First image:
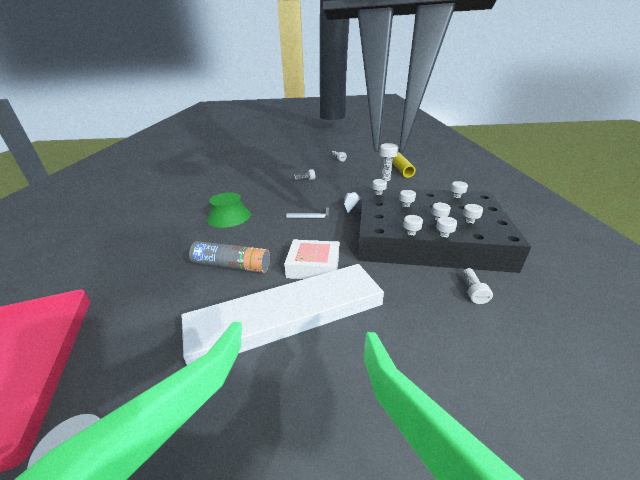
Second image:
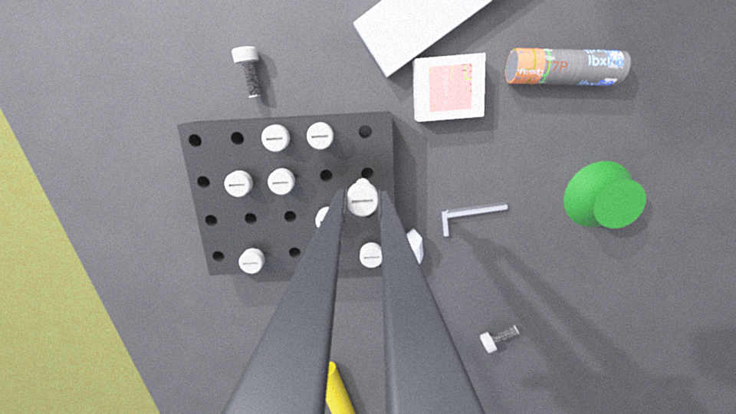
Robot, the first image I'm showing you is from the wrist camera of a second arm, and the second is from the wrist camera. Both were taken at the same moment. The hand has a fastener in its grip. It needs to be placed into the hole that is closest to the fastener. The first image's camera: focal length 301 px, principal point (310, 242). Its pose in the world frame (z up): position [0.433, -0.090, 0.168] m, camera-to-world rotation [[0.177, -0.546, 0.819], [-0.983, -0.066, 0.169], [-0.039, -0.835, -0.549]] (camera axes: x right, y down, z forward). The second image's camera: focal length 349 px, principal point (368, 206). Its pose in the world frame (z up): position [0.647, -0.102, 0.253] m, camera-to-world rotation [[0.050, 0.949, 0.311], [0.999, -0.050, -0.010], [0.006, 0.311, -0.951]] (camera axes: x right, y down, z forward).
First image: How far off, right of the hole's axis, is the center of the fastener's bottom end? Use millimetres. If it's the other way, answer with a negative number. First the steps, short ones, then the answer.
Tip at (385, 179), hole at (379, 216)
Gap along the axis ≈ 38.6 mm
Pushed straight in, it lands at (381, 217)
Its miss has a component of 2.8 px right
Scale that way ≈ 1.06 px/mm
Offset = 2.8 / 1.06 = 2.6 mm
Answer: 2.6

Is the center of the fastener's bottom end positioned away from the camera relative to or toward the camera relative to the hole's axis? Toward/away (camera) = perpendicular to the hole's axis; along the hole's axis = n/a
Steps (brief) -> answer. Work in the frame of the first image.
The first image: tip at (385, 179), hole at (379, 216)
The second image: tip at (362, 185), hole at (367, 173)
Let g be the gap along the axis, d the offset away from the first image's camera, and s the offset to the right in the first image
s ≈ 2.7 mm
In the first image it looks 33.2 mm out along the axis: 0.88 g + 0.47 d = 33.2
In the second image it looks 6.6 mm out along the axis: 0.22 g + 0.98 d - 0.03 s = 6.6
Solving: g = 38.7 mm, d = -1.9 mm
Answer: Toward

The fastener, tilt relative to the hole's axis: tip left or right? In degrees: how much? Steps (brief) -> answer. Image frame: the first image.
Tip at (385, 179)
20 mm back along its center line: (388, 157)
If it were straight, that would be at (388, 157)
The difference has a component of 0.0 px right
At about 1.2 px/mm, that's 0.0 / 1.2 = 0.0 mm
Its tail end leans asin(0.0 / 20) = 0° that way
Answer: 0°
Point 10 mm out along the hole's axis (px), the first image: (380, 207)
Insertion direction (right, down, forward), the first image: [0.04, 0.84, 0.55]
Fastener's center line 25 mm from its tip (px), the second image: (362, 198)
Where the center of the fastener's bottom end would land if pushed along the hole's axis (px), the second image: (363, 170)
